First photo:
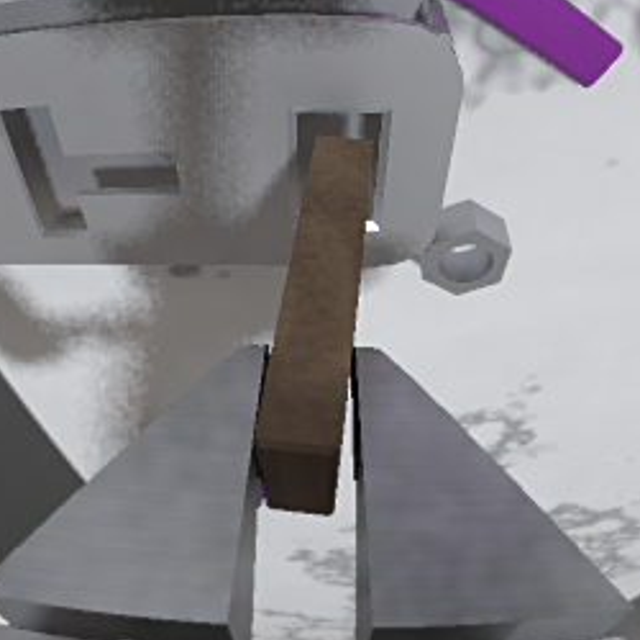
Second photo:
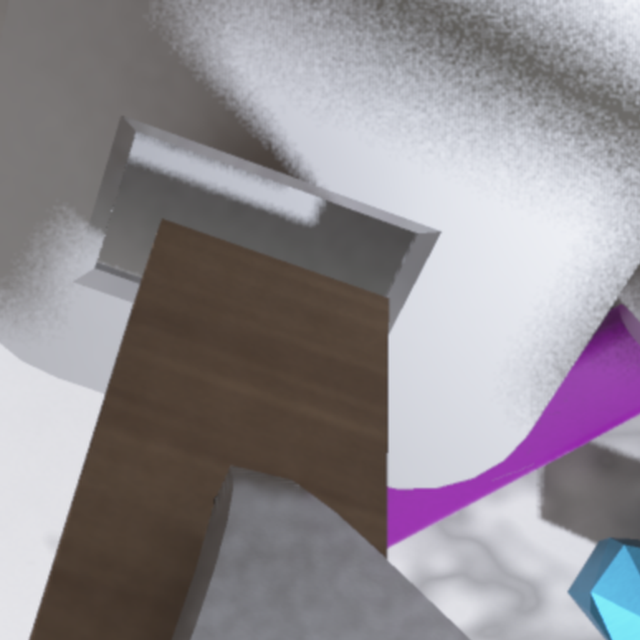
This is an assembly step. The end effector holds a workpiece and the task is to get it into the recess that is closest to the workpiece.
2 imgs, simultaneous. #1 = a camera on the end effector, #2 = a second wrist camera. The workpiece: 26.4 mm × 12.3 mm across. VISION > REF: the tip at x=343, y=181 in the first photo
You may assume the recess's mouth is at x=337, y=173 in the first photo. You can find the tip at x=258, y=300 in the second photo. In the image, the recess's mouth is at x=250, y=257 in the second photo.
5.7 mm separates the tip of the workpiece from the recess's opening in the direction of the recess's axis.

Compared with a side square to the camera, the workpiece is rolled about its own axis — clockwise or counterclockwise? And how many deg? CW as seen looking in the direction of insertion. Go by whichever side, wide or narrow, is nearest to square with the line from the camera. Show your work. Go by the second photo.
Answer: Across its tip, its midline runs from x=155, y=264 to x=360, y=335
Square to the camera, that would run from x=151, y=283 to x=366, y=317
So it's rolled about 11° clockwise
So: 11° clockwise
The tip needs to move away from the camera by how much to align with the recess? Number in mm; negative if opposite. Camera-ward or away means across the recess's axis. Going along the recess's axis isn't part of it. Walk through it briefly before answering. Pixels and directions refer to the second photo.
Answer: The second photo: tip at x=258, y=300, recess at x=250, y=257
The first photo: tip at x=343, y=181, recess at x=337, y=173
Let g be the gap along the axis, d the offset away from the second photo's camera, and s the offset to the right in the second photo
s ≈ 2.0 mm
In the second photo it looks 4.4 mm out along the axis: 0.55 g + 0.83 d - 0.01 s = 4.4
In the first photo it looks 2.0 mm out along the axis: 0.63 g - 0.08 d - 0.77 s = 2.0
Solving: g = 5.8 mm, d = 1.5 mm
So: -1.5
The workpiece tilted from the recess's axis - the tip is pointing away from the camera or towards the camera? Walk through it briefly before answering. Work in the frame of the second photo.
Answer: If it were straight, the workpiece would be seen about 35° from end-on
It's seen about 29° from end-on
Its rear end leans 35 - 29 = 6° towards the camera, so its tip points away from the camera
So: Away
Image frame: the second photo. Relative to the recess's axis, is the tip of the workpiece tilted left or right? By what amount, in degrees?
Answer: 1° left
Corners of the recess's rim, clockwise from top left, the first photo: x=296, y=114, x=382, y=116, x=372, y=224, x=298, y=223
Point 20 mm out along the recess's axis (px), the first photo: x=338, y=232
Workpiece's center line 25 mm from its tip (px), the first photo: x=331, y=260
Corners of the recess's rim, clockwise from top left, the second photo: x=133, y=137, x=418, y=239, x=354, y=365, x=92, y=274
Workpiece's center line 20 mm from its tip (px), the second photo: x=243, y=397
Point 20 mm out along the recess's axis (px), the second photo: x=226, y=362
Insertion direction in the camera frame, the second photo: [0.14, -0.67, 0.72]
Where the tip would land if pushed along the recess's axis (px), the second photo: x=264, y=272
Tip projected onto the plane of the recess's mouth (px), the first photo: x=342, y=166
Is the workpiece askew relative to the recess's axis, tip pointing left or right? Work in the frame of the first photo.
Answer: Right
